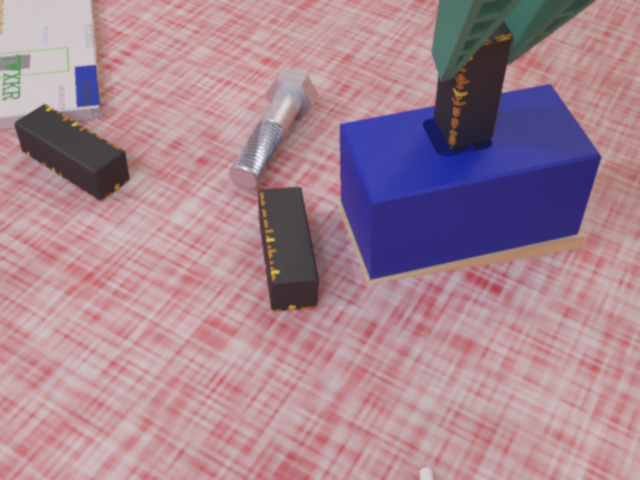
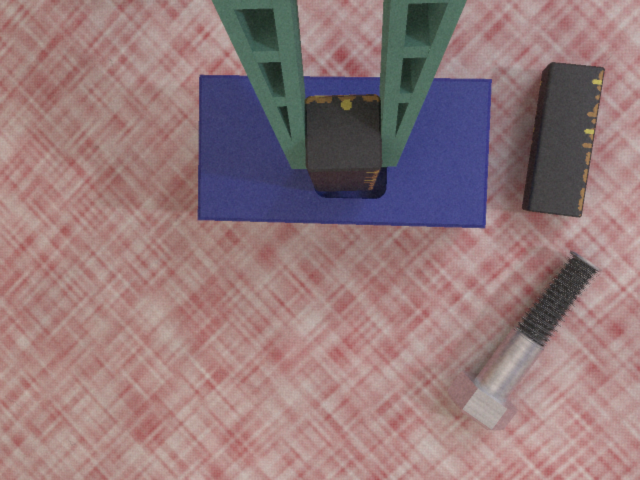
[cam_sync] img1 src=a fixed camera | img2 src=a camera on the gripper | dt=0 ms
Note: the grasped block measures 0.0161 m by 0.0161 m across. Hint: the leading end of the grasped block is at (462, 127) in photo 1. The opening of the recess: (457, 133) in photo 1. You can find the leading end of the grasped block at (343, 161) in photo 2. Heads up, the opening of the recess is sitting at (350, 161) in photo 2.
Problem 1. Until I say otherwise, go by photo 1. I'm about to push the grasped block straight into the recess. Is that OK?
Not yet. Tilt the grasped block's back end 6.2° away from the viewer, pivoting on its tip. Roll it 2.9° clockwise, as seen from its back end. Shift the grasped block 1.7 mm to the left. Then push it straight in.

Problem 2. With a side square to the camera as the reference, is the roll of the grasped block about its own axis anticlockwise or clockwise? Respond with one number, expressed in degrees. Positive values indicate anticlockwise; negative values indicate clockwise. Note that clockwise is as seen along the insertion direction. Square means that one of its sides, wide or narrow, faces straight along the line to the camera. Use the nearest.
29.2

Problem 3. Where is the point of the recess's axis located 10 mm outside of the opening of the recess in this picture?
(459, 111)

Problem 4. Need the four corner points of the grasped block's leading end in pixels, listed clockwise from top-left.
(434, 117), (474, 107), (492, 137), (450, 148)

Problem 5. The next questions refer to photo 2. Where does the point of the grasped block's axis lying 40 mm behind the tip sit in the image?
(343, 136)

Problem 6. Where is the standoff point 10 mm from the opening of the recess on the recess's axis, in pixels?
(349, 160)

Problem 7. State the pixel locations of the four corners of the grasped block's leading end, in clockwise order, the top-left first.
(315, 134), (370, 133), (372, 188), (316, 190)

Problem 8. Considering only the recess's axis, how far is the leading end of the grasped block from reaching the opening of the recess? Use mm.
2.3 mm

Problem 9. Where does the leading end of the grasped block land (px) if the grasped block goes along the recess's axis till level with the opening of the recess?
(344, 161)

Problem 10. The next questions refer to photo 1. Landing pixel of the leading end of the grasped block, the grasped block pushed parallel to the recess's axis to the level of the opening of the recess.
(462, 132)
